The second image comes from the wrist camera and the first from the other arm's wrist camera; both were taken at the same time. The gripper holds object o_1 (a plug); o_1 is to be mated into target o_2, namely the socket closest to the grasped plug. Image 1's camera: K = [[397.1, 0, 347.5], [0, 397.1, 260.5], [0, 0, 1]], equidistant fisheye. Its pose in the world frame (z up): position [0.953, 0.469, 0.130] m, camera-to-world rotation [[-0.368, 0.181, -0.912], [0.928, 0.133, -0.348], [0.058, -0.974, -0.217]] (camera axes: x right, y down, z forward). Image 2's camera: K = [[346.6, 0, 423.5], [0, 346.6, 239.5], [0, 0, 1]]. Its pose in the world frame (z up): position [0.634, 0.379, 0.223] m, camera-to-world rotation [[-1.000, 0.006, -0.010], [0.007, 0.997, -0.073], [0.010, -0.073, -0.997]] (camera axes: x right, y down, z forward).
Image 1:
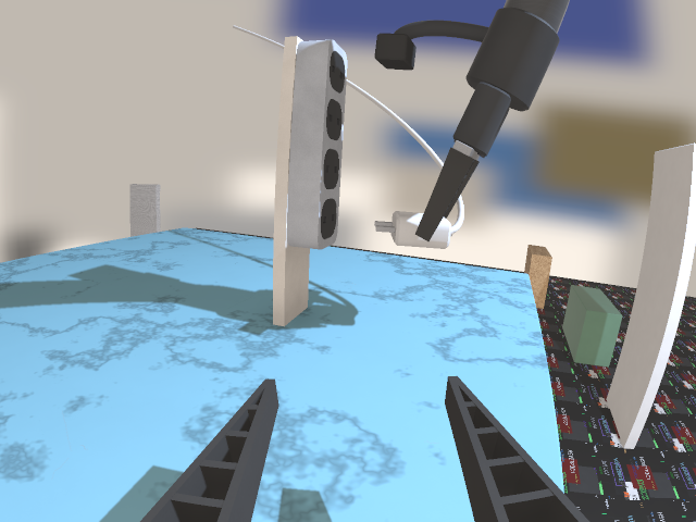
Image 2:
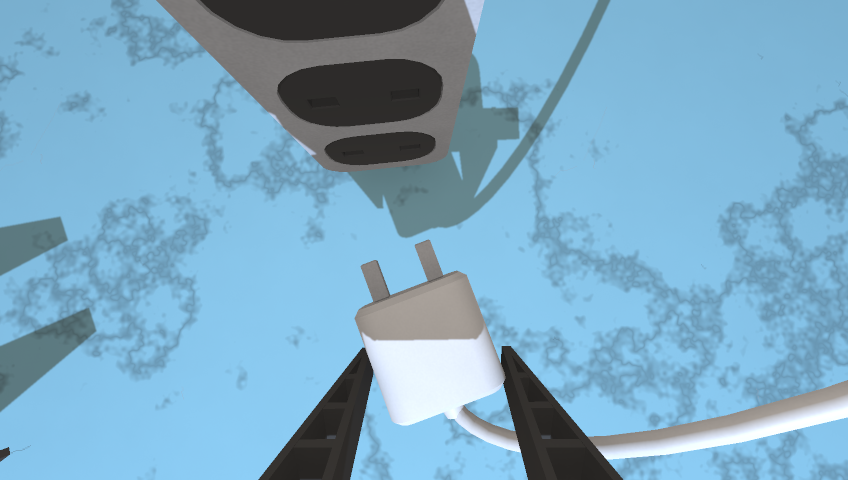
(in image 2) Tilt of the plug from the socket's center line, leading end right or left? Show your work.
Leading end at (395, 252)
50 mm back along its center line: (441, 376)
If it were straight, that would be at (408, 384)
The difference has a component of 33.4 px right
At about 2.66 px/mm, that's 33.4 / 2.66 = 12.6 mm
Its back end leans asin(12.6 / 50) = 15° that way, so its leading end points left
Answer: Left
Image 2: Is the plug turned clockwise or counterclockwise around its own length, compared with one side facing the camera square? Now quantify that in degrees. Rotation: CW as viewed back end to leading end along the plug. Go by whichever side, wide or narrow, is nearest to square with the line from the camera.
6 deg counterclockwise
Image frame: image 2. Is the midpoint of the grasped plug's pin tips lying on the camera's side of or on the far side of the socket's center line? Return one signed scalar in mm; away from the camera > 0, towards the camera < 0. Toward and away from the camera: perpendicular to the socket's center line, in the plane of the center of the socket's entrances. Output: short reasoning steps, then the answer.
Image 2: leading end at (395, 252), socket at (381, 150)
Image 1: leading end at (375, 225), socket at (329, 218)
Let g be the gap along the axis, d the offset away from image 2's camera, and s the offset to the right in image 2
s ≈ 1.2 mm
In image 2 it looks 38.1 mm out along the axis: 0.95 g + 0.33 d = 38.1
In image 1 it looks 2.5 mm across the axis (down is positive): 1.0 d - 0.05 s = 2.5
Solving: g = 39.2 mm, d = 2.6 mm
Answer: 2.6
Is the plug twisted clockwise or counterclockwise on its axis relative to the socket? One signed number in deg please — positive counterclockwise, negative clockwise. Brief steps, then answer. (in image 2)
Across its leading end, its midline runs from (361, 265) to (429, 239)
Matched to the socket, that would run from (360, 265) to (429, 239)
So it's rolled about 2° counterclockwise
Answer: 2
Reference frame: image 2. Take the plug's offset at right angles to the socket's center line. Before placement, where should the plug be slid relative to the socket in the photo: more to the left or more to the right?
It should be slid more to the left.
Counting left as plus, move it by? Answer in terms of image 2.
1.2 mm
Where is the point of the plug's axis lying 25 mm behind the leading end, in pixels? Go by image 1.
(405, 228)
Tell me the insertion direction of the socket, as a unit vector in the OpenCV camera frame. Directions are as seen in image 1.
[-0.96, -0.11, 0.25]
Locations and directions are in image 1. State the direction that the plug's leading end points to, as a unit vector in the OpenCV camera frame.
[-1.00, -0.07, 0.01]
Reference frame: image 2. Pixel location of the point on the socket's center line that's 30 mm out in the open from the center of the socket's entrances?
(389, 227)
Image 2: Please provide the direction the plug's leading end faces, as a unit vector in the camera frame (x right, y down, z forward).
[-0.36, -0.93, 0.06]
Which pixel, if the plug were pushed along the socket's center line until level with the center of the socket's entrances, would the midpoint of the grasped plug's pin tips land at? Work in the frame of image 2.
(385, 152)
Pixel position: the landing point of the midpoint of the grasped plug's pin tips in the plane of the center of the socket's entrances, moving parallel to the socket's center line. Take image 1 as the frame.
(329, 221)
